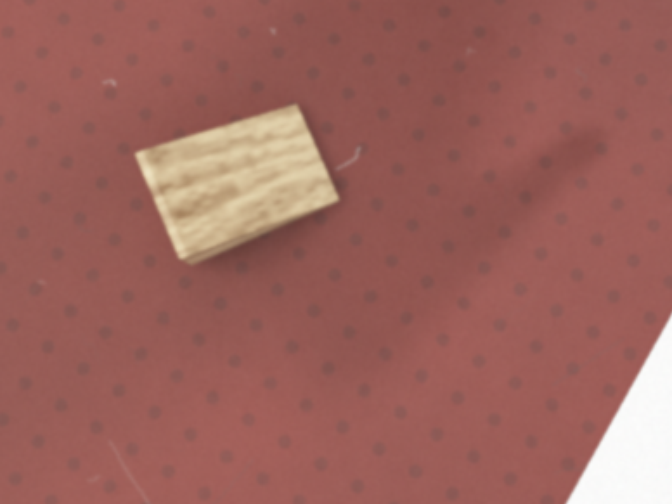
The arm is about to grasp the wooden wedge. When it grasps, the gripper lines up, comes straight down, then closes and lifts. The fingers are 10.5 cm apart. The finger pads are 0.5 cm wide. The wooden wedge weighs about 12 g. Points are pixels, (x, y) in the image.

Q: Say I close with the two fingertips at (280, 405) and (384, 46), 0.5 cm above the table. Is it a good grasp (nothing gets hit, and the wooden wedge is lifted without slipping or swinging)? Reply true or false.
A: false
